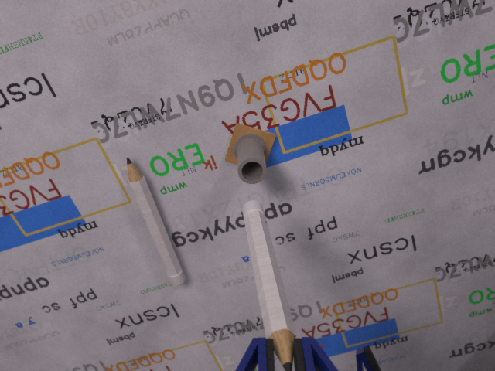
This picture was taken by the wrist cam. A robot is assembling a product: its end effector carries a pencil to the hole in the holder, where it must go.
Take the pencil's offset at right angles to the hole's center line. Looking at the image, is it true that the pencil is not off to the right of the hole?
Yes
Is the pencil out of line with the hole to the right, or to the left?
left
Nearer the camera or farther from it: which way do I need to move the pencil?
Nearer the camera.
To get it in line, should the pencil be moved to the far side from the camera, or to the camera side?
To the camera side, 11 mm.
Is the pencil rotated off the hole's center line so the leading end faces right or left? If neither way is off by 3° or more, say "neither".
left
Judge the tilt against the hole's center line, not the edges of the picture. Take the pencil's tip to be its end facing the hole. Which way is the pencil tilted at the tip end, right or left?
Left
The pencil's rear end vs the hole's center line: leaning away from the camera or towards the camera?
away
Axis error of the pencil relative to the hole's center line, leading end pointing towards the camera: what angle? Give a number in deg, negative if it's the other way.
3
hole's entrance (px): (252, 171)
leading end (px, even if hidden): (252, 208)
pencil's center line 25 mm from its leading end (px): (259, 240)
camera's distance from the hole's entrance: 21.5 cm
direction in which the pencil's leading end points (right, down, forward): [-0.11, -0.49, 0.86]
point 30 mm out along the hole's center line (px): (255, 201)
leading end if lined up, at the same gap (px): (254, 187)
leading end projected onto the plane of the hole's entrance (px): (250, 190)
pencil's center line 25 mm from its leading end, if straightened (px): (255, 238)
